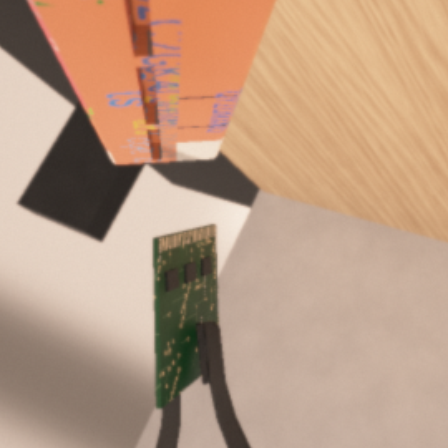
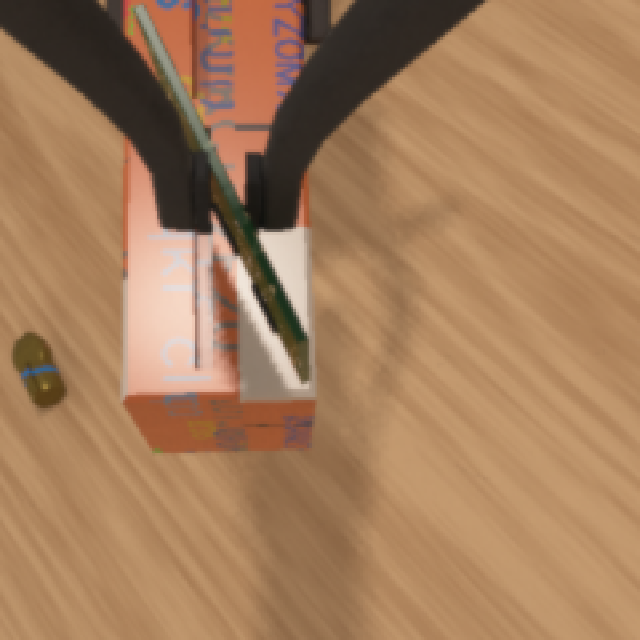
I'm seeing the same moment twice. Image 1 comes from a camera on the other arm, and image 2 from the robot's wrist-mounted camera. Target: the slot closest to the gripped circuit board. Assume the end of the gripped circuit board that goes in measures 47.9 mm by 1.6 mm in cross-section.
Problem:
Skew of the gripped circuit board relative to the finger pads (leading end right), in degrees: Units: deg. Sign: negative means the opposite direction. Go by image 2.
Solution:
+4
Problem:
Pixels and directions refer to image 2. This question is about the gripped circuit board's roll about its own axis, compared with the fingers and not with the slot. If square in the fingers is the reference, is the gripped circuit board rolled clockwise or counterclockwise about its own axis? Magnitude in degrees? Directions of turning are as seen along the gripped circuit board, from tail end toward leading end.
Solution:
25° counterclockwise
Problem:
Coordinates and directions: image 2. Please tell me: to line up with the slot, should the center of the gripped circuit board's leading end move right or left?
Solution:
left
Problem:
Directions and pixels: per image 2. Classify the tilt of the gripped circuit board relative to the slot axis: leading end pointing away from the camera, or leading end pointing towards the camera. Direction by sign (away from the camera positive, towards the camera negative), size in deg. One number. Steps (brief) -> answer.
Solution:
If it were straight, the gripped circuit board would be seen about 21° from end-on
It's seen about 14° from end-on
Its tail end leans 21 - 14 = 7° towards the camera, so its leading end points away from the camera
So: +7
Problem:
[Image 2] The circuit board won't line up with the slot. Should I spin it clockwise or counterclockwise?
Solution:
Spin it 24° clockwise.
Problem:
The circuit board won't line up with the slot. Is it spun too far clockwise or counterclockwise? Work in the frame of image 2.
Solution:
It's spun 24° too far counterclockwise.
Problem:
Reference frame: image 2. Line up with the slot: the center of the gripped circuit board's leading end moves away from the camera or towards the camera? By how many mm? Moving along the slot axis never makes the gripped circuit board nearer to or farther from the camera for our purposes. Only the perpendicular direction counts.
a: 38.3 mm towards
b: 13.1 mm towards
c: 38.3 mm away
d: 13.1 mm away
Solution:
d
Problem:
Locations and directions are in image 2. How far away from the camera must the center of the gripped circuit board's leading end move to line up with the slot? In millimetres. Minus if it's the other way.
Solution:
+13.1
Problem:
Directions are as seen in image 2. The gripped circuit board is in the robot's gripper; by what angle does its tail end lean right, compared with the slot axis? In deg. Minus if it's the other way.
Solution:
-3
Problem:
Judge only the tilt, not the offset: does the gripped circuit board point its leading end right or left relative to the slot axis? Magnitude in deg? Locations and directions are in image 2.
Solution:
3° right
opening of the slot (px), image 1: (155, 146)
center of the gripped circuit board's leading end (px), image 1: (187, 230)
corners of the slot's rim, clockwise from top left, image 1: (146, 129), (159, 128), (162, 159), (151, 160)
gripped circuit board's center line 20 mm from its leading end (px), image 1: (189, 294)
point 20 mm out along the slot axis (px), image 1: (158, 212)
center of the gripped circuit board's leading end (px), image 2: (244, 255)
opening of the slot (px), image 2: (202, 244)
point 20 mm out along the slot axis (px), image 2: (194, 201)
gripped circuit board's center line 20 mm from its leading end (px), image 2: (235, 225)
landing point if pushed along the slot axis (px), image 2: (248, 303)
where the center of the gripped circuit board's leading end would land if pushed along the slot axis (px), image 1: (182, 151)
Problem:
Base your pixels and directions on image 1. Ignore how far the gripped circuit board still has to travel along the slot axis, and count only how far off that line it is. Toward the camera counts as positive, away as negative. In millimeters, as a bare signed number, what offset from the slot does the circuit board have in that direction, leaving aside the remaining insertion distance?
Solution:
-12.2
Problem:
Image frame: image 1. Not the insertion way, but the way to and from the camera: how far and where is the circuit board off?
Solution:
12.2 mm too far from the camera
